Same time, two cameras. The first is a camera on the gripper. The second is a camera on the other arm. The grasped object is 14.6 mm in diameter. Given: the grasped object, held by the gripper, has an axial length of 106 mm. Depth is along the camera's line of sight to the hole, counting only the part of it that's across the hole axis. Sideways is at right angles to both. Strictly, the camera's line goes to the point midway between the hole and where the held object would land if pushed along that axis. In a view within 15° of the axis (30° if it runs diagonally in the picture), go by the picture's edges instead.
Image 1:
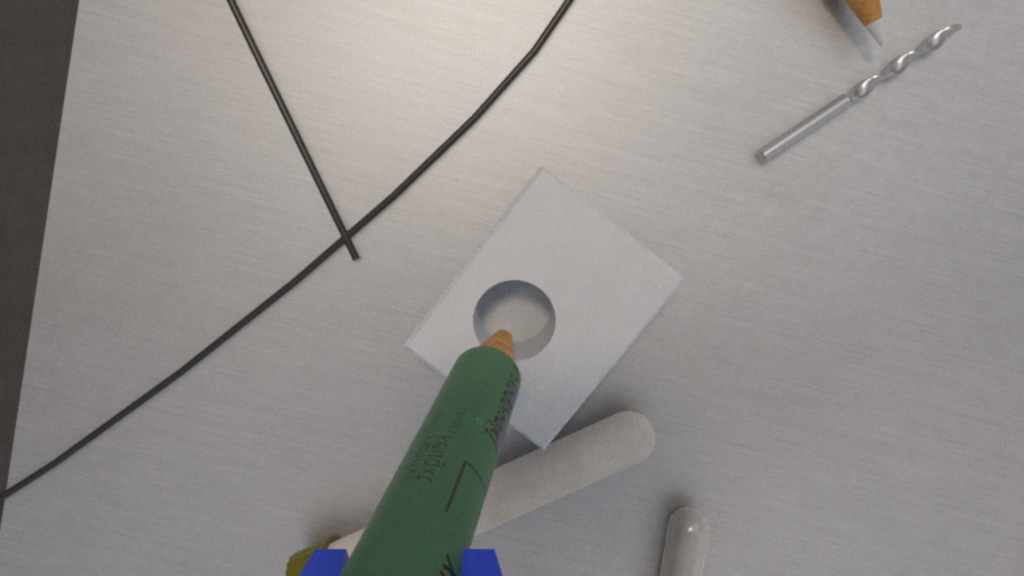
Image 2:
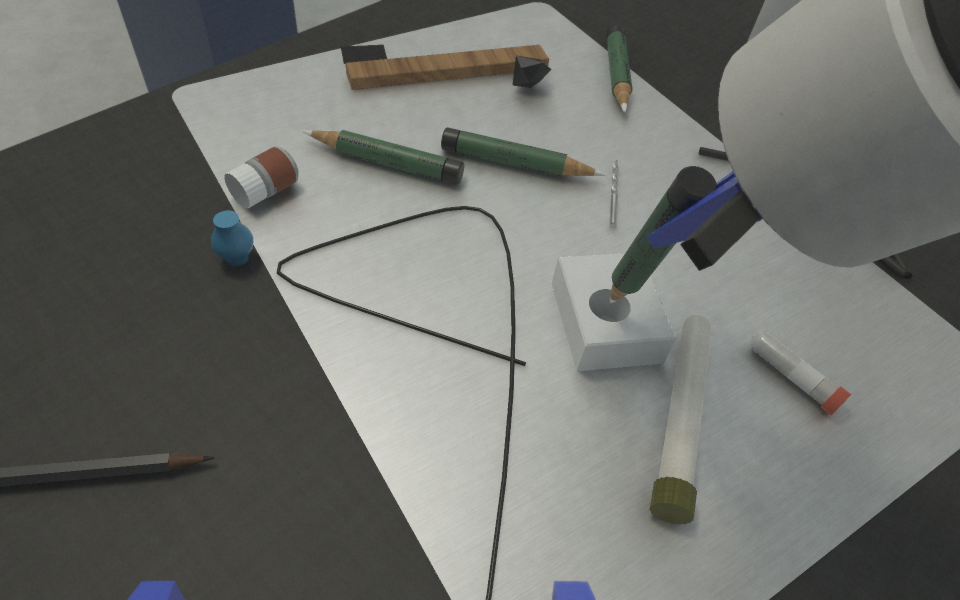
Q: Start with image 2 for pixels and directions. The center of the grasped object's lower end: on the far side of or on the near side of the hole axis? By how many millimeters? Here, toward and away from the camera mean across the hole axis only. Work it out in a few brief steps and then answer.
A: Leading end at (610, 302), hole at (609, 305)
Gap along the axis ≈ 4.4 mm
Pushed straight in, it lands at (608, 307)
Its miss has a component of 2.5 px to the near side
Scale that way ≈ 1.5 px/mm
Offset = 2.5 / 1.5 = 1.7 mm
So: near side, 1.7 mm

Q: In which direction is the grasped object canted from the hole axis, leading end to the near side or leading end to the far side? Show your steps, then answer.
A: Leading end at (610, 302)
50 mm back along its center line: (644, 255)
If it were straight, that would be at (636, 229)
The difference has a component of 18.4 px to the near side
At about 1.59 px/mm, that's 18.4 / 1.59 = 11.6 mm
Its rear end leans asin(11.6 / 50) = 13° that way, so its leading end points to the far side
So: far side
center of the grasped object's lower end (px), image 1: (507, 326)
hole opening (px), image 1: (514, 320)
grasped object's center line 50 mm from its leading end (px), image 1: (458, 444)
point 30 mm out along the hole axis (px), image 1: (514, 350)
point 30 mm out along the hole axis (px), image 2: (624, 264)
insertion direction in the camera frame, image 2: [-0.08, 0.63, 0.77]
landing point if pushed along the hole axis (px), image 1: (508, 323)

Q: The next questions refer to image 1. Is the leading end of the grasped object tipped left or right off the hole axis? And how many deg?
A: right, 10 degrees

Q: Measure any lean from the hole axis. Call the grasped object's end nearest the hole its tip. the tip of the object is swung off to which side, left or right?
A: right

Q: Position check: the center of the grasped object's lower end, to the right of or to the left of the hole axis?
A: left

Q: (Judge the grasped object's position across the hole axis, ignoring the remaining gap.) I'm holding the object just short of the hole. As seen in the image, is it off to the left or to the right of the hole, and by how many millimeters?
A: To the left, 1.6 mm

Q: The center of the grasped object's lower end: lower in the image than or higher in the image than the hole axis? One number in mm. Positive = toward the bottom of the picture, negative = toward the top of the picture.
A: 0.5
